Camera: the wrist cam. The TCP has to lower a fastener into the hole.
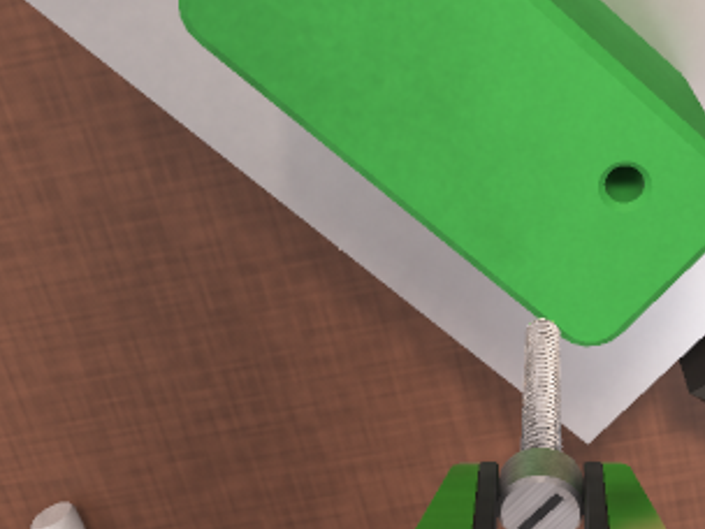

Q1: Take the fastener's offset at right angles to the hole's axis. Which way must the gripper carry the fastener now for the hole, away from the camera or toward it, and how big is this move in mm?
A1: Toward the camera, 13.2 mm.
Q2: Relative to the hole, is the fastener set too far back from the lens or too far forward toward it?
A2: Too far back from the lens, 13.2 mm.
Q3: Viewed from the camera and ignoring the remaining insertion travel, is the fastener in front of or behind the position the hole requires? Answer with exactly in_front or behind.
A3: behind
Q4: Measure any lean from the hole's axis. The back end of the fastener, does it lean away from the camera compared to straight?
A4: Yes
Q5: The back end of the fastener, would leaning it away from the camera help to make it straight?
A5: No
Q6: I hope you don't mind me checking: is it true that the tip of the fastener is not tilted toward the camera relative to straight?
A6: No
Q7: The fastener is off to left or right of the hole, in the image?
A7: Left
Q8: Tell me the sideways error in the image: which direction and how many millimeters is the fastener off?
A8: Left, 11.2 mm
